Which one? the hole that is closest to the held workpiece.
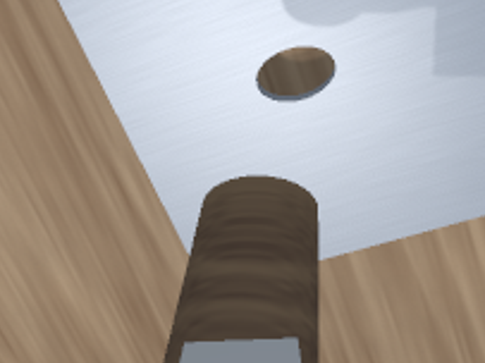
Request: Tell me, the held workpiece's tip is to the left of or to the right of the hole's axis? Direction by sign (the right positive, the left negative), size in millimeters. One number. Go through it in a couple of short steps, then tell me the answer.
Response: Tip at (259,208), hole at (295,74)
Gap along the axis ≈ 67.8 mm
Pushed straight in, it lands at (274,69)
Its miss has a component of 21.2 px to the left
Scale that way ≈ 3.62 px/mm
Offset = 21.2 / 3.62 = 5.9 mm
Answer: -5.9

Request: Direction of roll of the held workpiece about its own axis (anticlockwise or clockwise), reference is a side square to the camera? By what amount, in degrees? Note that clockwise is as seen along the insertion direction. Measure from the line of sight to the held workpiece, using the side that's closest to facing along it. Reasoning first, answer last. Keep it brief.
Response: Across its tip, its midline runs from (203,208) to (317,209)
Square to the camera, that would run from (203,201) to (316,215)
So it's rolled about 8° anticlockwise
Answer: Anticlockwise, 8 degrees

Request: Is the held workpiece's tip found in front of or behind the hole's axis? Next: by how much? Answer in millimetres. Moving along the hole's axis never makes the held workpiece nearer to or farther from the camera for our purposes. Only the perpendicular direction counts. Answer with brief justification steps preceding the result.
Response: Tip at (259,208), hole at (295,74)
Gap along the axis ≈ 67.8 mm
Pushed straight in, it lands at (274,69)
Its miss has a component of 3.7 px toward the viewer
Scale that way ≈ 3.33 px/mm
Offset = 3.7 / 3.33 = 1.1 mm
Answer: In front, 1.1 mm

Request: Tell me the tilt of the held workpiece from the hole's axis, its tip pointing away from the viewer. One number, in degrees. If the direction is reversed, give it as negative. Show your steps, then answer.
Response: If it were straight, the held workpiece would be seen about 34° from end-on
It's seen about 37° from end-on
Its rear end leans 37 - 34 = 3° away from the viewer, so its tip points toward the viewer
Answer: -3

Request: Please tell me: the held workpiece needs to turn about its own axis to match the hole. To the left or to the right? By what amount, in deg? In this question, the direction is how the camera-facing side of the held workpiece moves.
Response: Left, 19 degrees

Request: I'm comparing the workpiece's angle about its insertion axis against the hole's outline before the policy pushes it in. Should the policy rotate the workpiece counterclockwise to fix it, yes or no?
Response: Yes.

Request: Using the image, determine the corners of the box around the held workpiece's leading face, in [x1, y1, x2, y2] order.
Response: [202, 175, 317, 239]

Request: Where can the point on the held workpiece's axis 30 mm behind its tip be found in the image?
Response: (244,333)

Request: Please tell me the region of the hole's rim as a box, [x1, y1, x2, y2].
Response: [256, 46, 335, 101]

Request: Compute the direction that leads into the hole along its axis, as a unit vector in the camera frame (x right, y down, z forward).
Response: [0.08, -0.38, 0.92]

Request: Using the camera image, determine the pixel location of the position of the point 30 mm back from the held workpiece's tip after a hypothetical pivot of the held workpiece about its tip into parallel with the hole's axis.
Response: (247,326)

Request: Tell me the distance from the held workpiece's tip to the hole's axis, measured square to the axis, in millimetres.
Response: 6.0 mm
